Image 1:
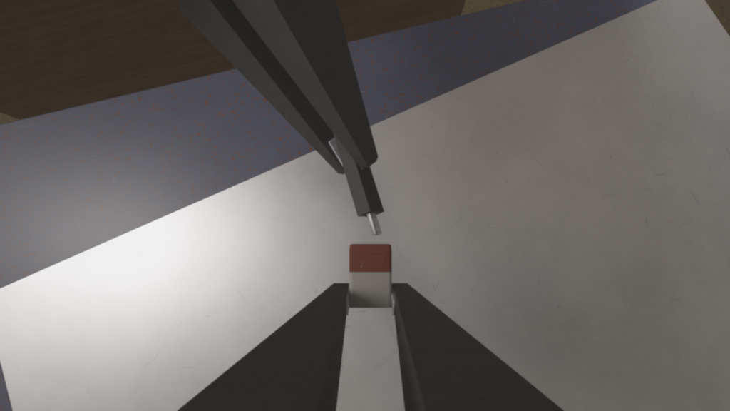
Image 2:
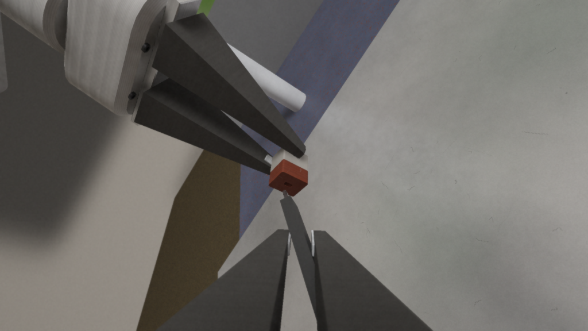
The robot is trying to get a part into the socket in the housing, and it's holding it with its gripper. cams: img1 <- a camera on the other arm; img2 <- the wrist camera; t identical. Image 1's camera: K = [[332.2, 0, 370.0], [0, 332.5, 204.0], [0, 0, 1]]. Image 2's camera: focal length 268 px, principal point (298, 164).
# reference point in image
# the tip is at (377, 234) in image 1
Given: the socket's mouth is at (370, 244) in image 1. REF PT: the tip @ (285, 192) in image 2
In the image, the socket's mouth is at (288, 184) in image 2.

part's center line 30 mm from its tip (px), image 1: (358, 170)
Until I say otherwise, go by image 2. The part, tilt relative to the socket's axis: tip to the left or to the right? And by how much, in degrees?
left, 16°
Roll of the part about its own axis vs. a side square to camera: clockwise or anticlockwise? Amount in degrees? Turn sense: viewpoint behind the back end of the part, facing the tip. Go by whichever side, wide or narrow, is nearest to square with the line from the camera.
Hard to tell from this view: somewhere between 25° clockwise and 22° anticlockwise. I'd look again from closer, or from another side.
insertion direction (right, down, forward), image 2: [0.03, -0.72, 0.69]
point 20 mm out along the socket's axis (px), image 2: (286, 212)
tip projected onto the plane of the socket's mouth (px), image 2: (285, 187)
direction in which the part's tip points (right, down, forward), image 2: [-0.27, -0.59, 0.76]
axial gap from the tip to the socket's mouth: 4.2 mm
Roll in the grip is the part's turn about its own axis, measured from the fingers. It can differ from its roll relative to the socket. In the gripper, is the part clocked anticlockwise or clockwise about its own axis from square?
anticlockwise
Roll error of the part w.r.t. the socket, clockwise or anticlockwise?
clockwise
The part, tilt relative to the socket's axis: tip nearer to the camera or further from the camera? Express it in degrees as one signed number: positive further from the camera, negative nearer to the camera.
10
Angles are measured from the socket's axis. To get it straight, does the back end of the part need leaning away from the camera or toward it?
Away from the camera
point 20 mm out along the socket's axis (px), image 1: (370, 197)
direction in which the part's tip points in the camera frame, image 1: [0.29, 0.93, -0.24]
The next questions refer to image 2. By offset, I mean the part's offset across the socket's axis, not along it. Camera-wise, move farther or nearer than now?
Nearer
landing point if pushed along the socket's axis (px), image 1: (377, 244)
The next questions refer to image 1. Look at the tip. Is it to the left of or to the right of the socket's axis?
right
